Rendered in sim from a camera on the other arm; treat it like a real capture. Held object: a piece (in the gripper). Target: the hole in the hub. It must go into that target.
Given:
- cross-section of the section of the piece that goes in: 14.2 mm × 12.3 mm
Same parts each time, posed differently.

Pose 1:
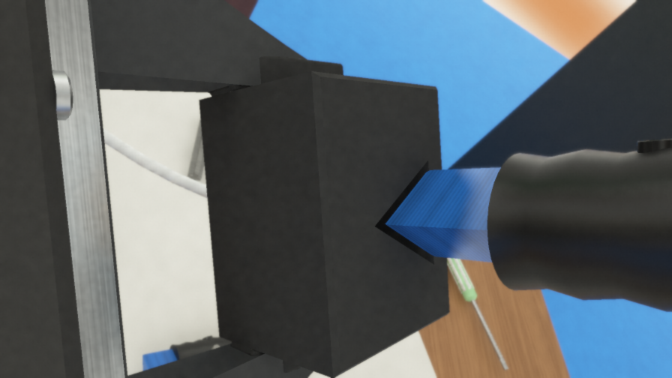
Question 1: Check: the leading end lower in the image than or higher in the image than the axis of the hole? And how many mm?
0.0 mm
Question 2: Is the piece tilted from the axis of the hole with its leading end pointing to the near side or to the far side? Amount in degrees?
0°
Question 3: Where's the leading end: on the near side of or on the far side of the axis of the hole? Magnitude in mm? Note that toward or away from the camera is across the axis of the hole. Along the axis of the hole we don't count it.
0.0 mm
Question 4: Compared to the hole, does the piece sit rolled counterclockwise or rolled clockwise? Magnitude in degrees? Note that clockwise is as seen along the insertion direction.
0°
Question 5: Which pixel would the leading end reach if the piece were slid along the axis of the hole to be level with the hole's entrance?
(414, 216)
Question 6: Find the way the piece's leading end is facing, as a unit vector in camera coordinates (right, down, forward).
[-0.73, 0.01, 0.68]

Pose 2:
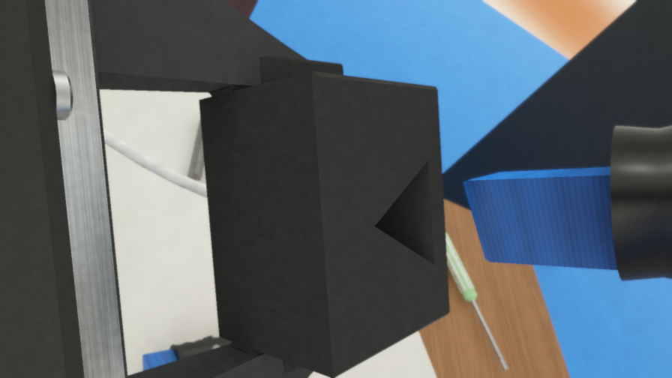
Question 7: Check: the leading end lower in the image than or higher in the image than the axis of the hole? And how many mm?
Higher, 2.1 mm
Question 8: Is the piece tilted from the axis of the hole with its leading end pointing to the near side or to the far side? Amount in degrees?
Near side, 7°
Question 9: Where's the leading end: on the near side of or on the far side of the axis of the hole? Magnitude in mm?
Near side, 0.1 mm
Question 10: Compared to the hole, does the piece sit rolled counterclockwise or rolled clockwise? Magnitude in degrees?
Clockwise, 29°
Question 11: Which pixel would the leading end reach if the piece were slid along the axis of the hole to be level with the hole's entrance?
(414, 203)
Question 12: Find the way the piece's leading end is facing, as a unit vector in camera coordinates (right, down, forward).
[-0.81, 0.03, 0.59]

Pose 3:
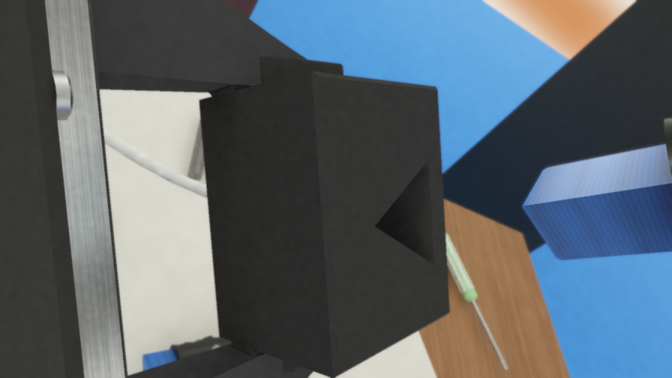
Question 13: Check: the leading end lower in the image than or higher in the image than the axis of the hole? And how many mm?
Higher, 1.4 mm
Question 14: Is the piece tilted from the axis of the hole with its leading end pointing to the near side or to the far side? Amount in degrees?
Near side, 3°
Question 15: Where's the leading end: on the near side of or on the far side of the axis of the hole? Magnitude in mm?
Far side, 7.6 mm
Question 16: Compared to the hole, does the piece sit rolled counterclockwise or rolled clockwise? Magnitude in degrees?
Clockwise, 12°
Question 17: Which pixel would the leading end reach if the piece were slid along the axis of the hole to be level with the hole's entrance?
(439, 208)
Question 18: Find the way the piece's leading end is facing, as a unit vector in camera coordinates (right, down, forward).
[-0.76, 0.18, 0.63]

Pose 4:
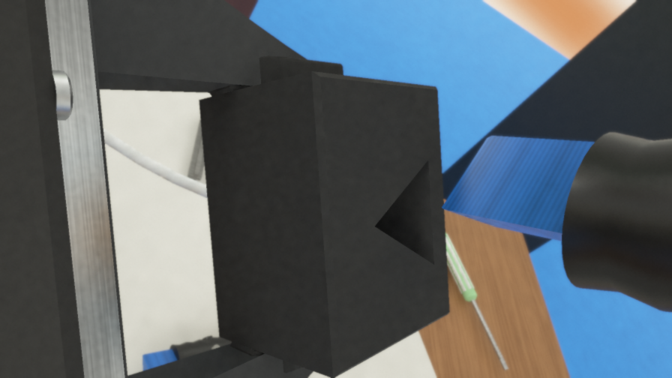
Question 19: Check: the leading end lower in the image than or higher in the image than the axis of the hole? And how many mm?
Higher, 4.1 mm
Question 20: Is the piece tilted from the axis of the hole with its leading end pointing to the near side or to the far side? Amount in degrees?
Far side, 4°
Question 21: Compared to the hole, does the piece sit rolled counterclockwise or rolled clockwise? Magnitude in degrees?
Counterclockwise, 12°
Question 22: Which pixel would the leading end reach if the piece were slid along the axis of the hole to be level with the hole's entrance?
(414, 190)
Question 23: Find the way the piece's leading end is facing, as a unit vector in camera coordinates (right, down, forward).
[-0.67, -0.14, 0.73]

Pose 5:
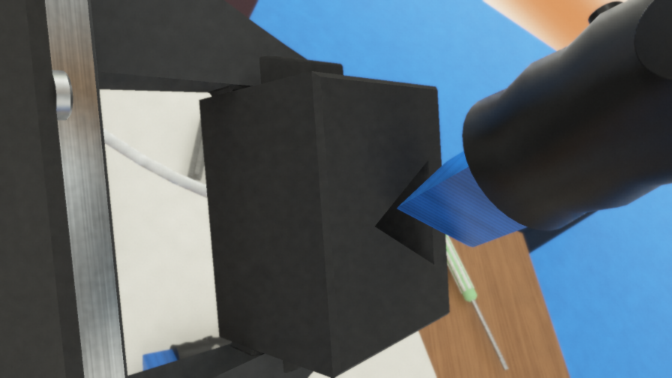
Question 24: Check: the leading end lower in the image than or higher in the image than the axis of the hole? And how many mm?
Higher, 1.8 mm
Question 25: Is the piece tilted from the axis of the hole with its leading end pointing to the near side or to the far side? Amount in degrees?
Far side, 17°
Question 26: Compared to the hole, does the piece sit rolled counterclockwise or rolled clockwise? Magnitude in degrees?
Clockwise, 6°
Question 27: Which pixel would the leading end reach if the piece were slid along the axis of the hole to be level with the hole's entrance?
(414, 205)
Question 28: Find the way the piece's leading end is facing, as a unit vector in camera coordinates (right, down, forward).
[-0.48, 0.36, 0.80]

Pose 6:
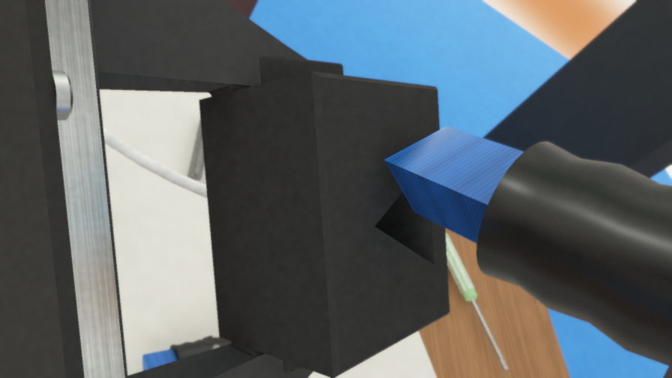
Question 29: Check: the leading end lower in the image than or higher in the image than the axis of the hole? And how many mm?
Higher, 7.7 mm
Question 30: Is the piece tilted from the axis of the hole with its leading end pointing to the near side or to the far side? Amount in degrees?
0°
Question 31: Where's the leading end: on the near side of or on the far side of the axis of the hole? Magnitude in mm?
Near side, 4.0 mm
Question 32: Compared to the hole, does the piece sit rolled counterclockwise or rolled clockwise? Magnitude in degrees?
Clockwise, 10°
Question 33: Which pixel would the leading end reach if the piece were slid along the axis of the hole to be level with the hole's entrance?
(399, 167)
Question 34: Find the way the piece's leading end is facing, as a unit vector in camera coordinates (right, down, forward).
[-0.68, -0.36, 0.63]

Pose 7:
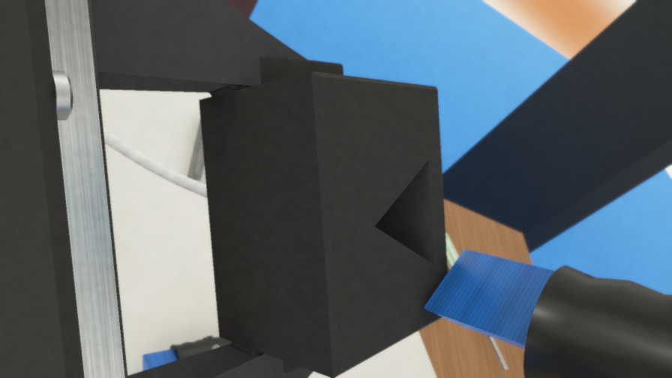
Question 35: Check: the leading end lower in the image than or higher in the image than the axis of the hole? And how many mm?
Lower, 11.8 mm
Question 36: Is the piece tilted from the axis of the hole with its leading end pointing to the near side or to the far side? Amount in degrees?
Near side, 2°
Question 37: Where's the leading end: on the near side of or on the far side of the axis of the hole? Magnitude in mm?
Far side, 10.7 mm
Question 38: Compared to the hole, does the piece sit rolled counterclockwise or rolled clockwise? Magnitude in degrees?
Counterclockwise, 2°
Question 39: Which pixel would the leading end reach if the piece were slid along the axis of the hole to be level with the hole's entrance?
(443, 292)
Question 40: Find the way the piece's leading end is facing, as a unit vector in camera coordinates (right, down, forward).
[-0.73, -0.14, 0.67]

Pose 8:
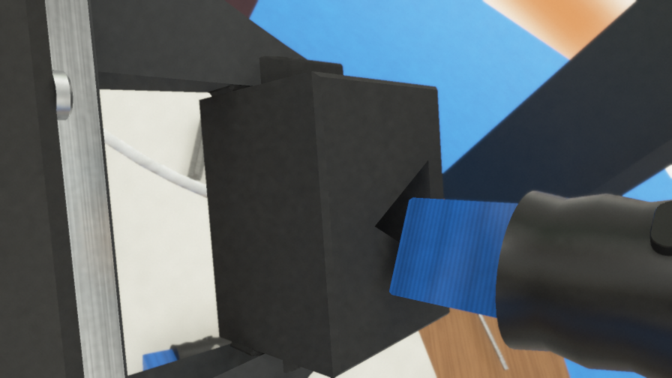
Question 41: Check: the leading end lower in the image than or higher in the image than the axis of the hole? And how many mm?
Lower, 5.2 mm
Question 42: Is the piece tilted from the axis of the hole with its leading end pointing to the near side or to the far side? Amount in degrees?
Near side, 2°
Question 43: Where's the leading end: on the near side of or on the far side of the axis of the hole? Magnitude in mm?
Near side, 3.1 mm
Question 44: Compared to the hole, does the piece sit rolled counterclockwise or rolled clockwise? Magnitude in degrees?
Counterclockwise, 36°
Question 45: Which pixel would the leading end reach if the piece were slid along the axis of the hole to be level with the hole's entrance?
(400, 249)
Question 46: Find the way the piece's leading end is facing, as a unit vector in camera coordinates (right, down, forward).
[-0.75, -0.04, 0.66]
